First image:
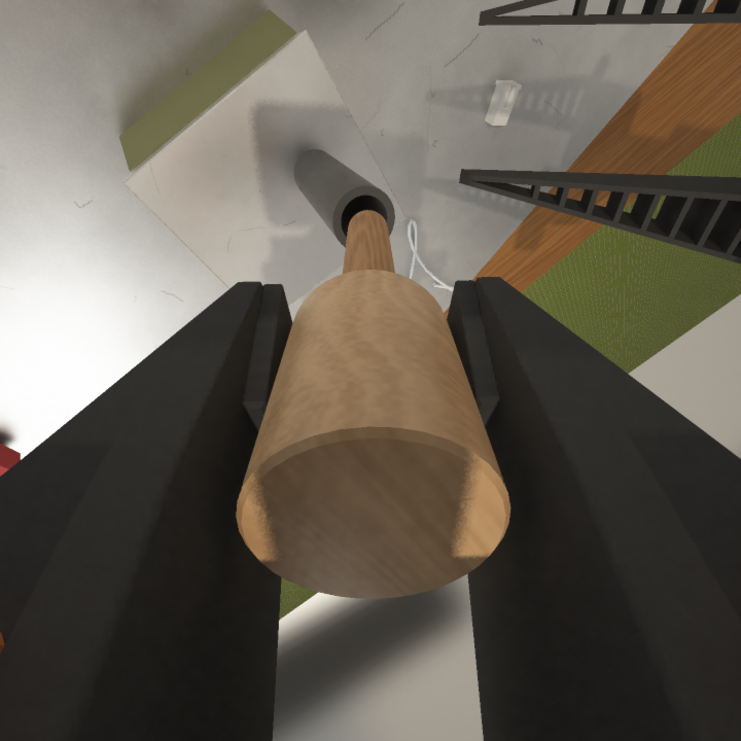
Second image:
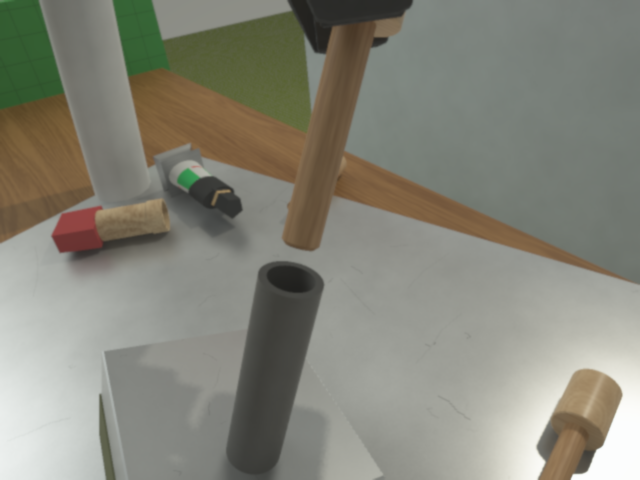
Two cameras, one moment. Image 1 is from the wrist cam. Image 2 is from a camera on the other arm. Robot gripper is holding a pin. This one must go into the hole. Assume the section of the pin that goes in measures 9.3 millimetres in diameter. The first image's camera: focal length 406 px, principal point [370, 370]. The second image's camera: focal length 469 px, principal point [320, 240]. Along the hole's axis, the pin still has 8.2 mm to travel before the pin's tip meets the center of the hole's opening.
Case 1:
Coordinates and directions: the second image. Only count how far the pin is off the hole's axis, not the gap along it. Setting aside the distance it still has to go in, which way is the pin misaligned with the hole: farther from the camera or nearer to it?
Farther

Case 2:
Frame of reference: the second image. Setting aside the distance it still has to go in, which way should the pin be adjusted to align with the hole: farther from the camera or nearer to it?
Nearer

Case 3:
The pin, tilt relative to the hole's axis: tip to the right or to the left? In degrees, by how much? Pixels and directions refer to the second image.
2° left

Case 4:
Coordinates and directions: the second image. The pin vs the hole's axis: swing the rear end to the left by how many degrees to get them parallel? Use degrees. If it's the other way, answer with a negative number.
2

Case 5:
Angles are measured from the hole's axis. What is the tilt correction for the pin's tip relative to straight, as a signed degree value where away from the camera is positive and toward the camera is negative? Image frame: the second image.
+17°

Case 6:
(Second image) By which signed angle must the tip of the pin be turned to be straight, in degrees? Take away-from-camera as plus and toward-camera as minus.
+17°
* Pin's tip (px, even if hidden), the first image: [367, 229]
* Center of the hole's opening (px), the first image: [364, 220]
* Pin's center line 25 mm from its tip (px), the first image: [368, 267]
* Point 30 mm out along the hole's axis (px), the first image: [408, 263]
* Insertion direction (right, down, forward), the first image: [-0.30, -0.56, 0.77]
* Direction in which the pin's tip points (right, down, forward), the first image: [-0.01, -0.57, 0.82]
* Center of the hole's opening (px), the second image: [291, 278]
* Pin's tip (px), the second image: [299, 246]
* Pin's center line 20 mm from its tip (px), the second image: [320, 164]
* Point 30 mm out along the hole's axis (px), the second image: [317, 161]
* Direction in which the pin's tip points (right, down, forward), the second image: [-0.25, 0.96, 0.16]
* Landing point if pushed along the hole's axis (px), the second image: [293, 275]
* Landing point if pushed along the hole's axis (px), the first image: [358, 220]

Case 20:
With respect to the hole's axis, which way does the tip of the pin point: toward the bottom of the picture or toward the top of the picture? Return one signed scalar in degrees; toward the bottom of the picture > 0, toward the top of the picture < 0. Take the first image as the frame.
2
